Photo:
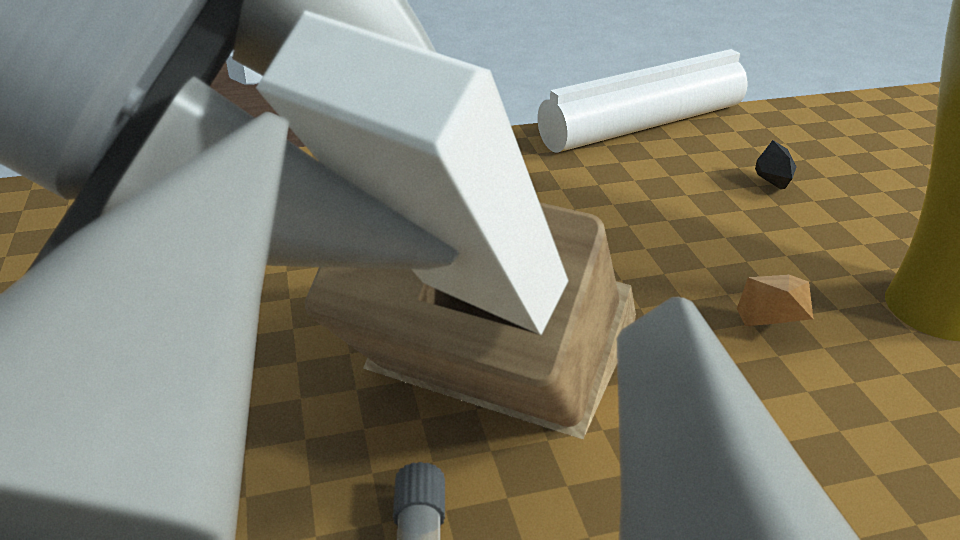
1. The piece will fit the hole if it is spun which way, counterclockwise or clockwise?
counterclockwise
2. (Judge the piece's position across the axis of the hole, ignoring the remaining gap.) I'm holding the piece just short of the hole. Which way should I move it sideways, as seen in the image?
Left.
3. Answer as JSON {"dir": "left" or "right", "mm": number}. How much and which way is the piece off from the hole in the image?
{"dir": "right", "mm": 3.4}
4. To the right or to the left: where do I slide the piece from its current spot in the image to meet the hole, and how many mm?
To the left, 3.4 mm
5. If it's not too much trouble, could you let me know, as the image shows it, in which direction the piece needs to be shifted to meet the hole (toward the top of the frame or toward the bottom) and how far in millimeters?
Toward the top of the frame, 0.7 mm
